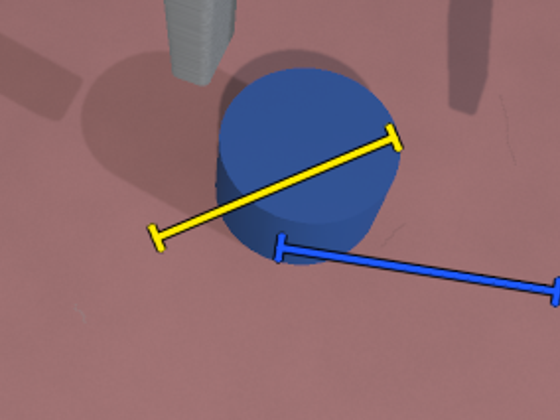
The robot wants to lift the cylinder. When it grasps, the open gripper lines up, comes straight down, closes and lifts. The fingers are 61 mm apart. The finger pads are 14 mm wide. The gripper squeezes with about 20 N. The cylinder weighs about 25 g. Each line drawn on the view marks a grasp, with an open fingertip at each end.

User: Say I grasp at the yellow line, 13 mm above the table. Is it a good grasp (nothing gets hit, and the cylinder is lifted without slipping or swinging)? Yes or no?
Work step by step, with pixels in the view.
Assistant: Open fingertips: (156, 237) and (393, 137)
Way in: clear.
The fingers overlap it by 9 mm from their tips.
Width at the pads: 39 mm
Once gripped, the pads press on it head-on.
Weight: about 25 g
Center of mass: (303, 167), 3 mm horizontally from the middle of where it's gripped
The pads can hold that.
Answer: Yes
